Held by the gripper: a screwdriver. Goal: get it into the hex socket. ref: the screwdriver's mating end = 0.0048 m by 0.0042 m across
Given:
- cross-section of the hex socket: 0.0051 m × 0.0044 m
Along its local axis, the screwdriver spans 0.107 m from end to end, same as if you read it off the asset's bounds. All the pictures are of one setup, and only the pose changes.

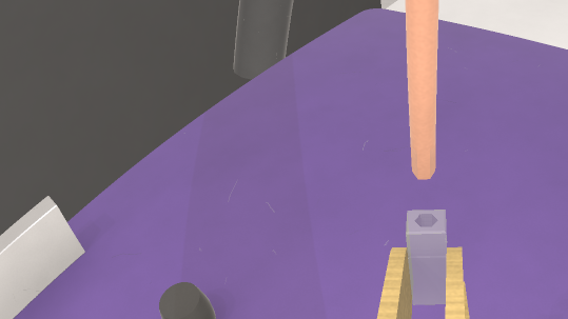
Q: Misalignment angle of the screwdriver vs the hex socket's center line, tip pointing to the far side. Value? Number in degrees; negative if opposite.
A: 21
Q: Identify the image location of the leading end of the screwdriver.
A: [423, 171]

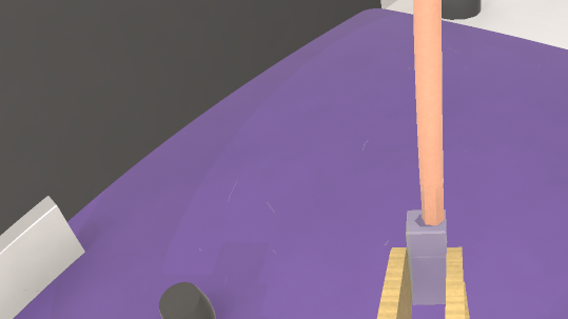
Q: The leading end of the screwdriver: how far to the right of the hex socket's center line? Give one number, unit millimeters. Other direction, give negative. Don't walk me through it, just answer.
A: 1.5
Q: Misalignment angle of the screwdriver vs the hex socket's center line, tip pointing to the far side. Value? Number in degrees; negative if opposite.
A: 0
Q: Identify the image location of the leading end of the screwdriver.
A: [433, 219]

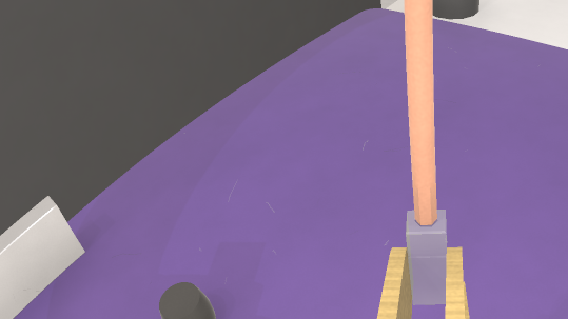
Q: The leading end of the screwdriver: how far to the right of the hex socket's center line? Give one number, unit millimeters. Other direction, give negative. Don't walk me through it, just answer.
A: 0.0
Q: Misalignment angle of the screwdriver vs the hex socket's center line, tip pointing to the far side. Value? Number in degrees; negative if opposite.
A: 0
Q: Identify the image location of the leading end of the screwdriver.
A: [426, 219]

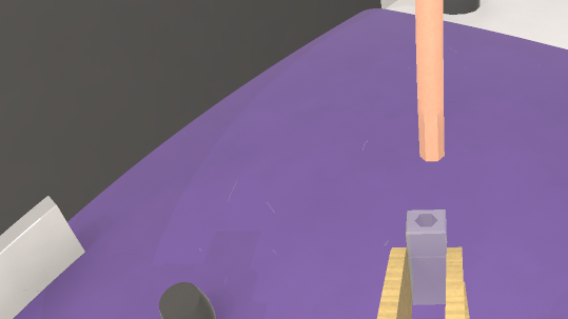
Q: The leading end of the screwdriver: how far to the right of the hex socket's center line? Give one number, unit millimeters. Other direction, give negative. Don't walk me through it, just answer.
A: 1.8
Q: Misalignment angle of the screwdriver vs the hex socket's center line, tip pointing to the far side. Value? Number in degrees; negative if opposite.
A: -5
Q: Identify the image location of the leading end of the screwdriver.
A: [432, 157]

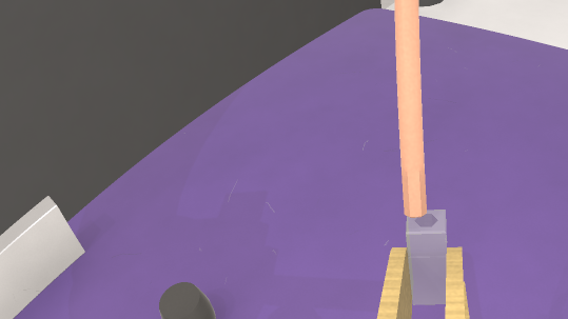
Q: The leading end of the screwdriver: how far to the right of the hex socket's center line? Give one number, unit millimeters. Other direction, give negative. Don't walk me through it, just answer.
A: -2.2
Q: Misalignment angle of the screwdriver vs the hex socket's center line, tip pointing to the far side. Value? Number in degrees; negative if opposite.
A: -21
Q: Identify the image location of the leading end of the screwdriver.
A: [415, 215]
